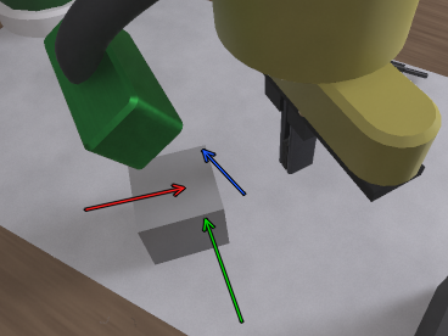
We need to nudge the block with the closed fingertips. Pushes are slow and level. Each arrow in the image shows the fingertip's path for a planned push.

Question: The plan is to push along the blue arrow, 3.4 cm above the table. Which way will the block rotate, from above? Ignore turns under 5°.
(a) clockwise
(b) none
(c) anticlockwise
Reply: c
